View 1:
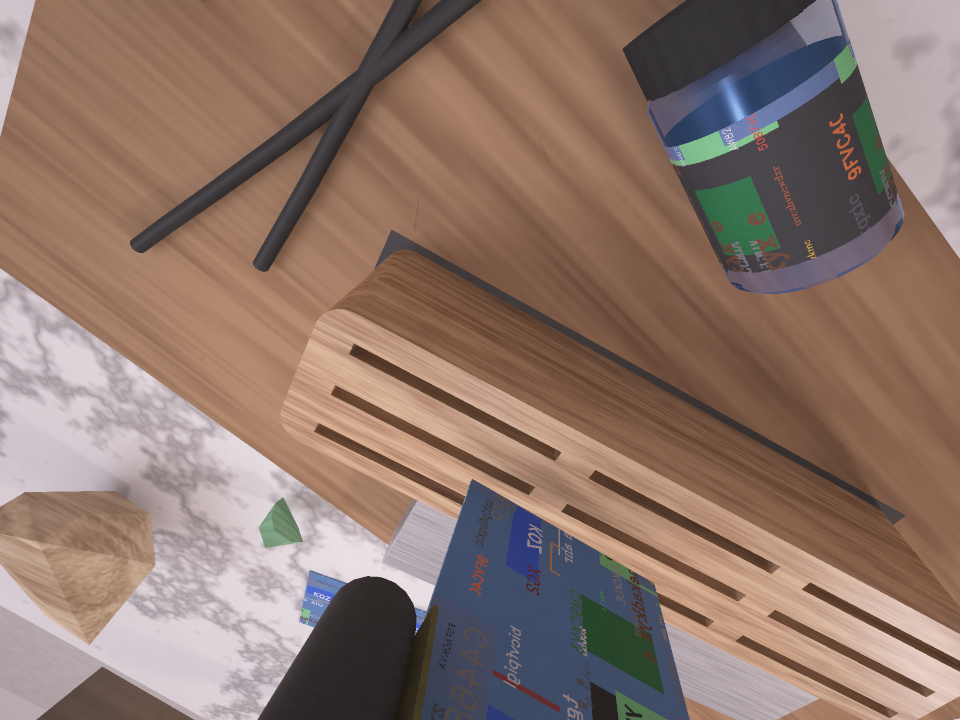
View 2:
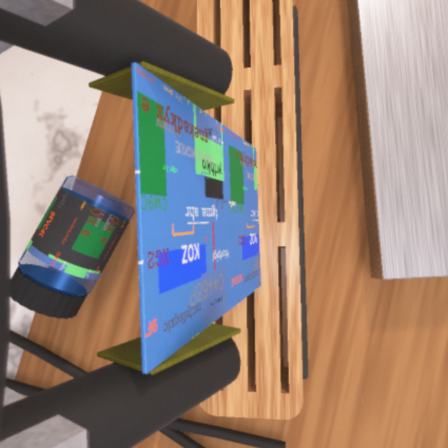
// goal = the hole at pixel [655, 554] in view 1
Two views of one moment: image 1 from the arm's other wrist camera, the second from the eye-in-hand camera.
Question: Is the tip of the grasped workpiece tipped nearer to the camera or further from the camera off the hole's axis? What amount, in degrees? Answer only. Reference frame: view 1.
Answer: Further, 10.1°

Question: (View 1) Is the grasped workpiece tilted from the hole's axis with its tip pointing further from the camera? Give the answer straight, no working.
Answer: Yes

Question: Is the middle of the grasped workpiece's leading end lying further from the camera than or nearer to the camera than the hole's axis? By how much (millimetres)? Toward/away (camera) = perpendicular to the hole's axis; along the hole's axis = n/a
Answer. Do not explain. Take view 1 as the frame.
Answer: Nearer, 13.6 mm

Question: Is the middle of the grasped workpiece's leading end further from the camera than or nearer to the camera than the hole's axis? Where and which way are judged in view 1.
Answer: Nearer

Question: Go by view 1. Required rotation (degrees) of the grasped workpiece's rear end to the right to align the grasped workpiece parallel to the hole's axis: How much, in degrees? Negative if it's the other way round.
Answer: -1.0
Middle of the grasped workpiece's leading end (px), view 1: (562, 532)
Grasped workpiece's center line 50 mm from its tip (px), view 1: (564, 709)
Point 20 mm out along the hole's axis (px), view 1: (670, 620)
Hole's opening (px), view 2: (248, 155)
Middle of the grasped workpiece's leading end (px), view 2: (257, 217)
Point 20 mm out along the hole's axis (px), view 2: (241, 140)
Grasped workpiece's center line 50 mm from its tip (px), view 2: (212, 217)
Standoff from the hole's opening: 4.2 mm
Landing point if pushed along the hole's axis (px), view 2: (258, 218)
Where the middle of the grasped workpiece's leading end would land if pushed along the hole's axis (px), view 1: (562, 520)
